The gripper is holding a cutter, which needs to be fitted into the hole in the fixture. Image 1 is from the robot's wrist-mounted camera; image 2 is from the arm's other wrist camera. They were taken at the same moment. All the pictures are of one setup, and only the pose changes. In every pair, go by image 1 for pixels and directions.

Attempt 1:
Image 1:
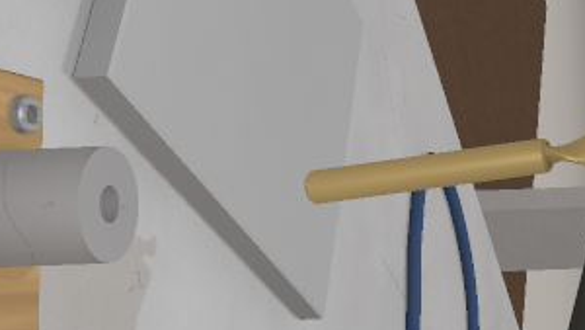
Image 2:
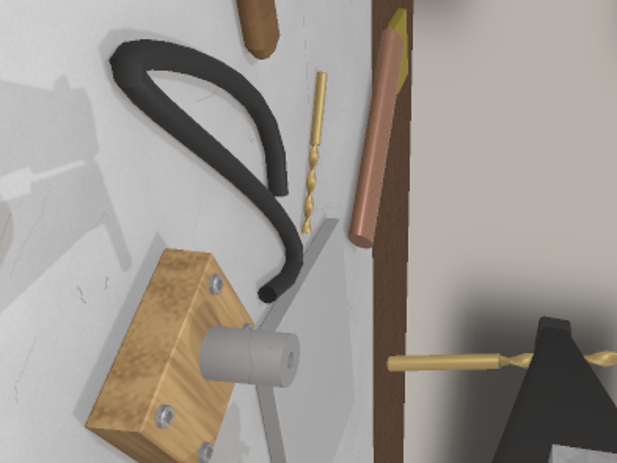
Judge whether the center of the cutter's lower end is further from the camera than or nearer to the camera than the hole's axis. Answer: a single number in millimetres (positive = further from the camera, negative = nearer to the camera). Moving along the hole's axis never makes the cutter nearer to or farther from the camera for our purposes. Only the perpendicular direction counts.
-2

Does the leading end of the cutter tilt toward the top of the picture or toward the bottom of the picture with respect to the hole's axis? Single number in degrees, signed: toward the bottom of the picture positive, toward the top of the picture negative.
5.2

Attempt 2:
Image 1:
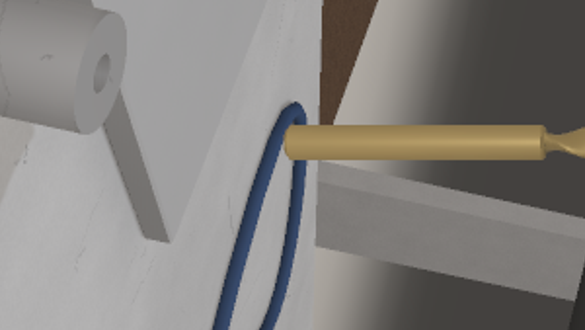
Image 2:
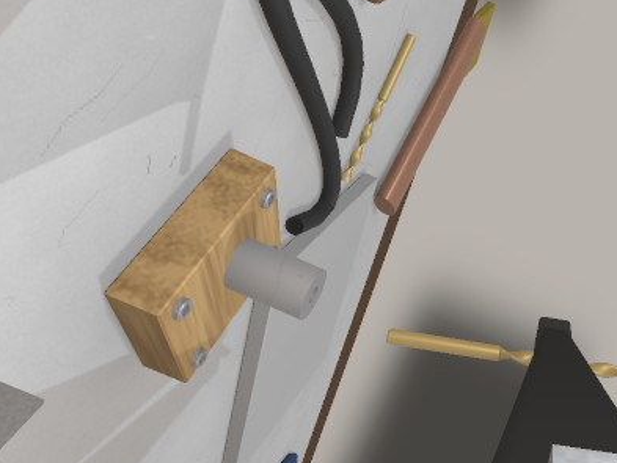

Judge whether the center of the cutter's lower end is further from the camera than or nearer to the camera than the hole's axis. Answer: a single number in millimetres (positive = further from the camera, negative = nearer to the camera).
-2

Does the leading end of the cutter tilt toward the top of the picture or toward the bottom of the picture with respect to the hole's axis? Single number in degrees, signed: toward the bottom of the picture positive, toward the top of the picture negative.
12.5

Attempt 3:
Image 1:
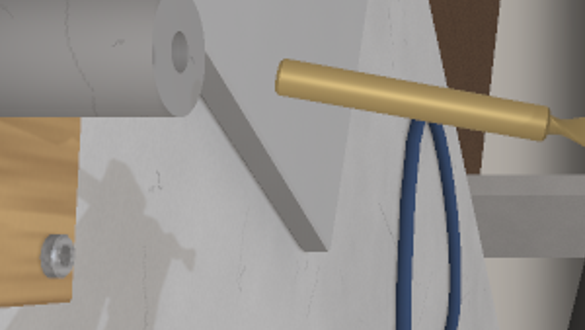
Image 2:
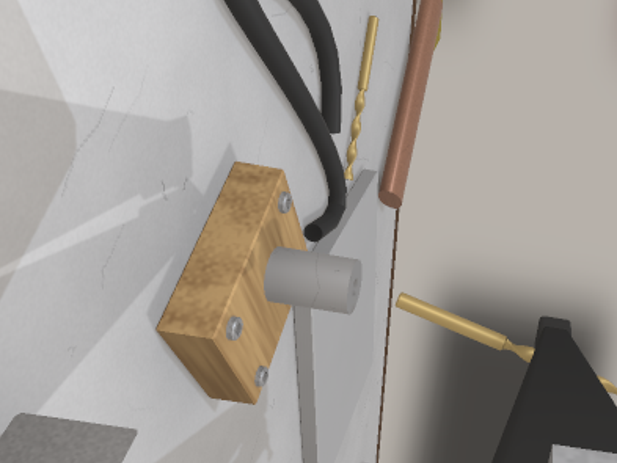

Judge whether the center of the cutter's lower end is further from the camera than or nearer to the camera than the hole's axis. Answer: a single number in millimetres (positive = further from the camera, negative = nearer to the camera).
-3

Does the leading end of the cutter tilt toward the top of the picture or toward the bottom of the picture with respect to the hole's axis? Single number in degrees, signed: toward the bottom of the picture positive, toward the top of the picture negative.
-10.8

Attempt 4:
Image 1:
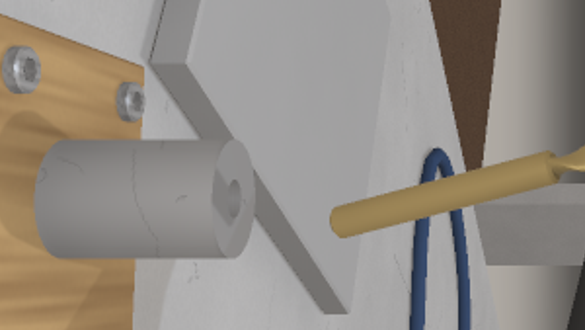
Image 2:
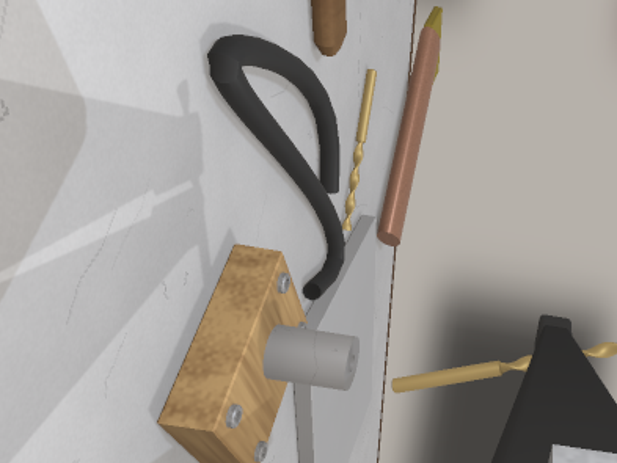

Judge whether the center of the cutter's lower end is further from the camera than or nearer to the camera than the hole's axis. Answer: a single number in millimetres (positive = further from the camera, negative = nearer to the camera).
4

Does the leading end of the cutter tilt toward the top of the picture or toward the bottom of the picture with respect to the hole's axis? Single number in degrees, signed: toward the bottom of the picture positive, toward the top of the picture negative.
13.2

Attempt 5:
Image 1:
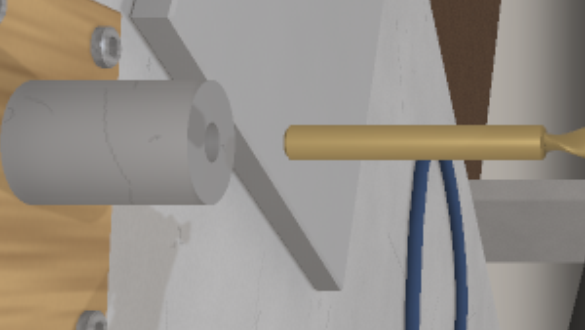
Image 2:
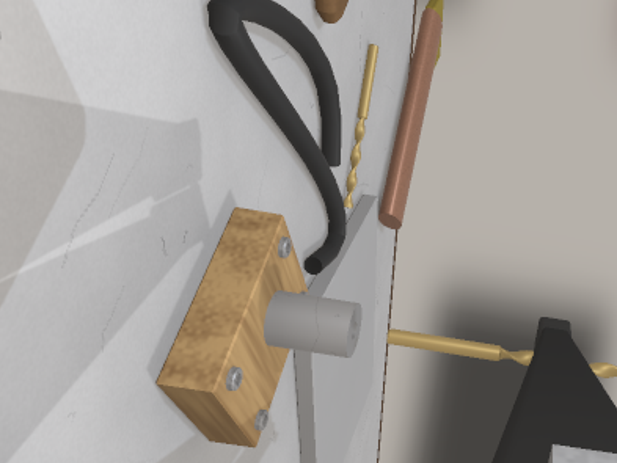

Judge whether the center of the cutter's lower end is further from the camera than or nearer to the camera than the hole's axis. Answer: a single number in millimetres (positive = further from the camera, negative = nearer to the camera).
0

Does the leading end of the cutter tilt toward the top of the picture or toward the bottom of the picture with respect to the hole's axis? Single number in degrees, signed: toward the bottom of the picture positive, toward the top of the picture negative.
0.0
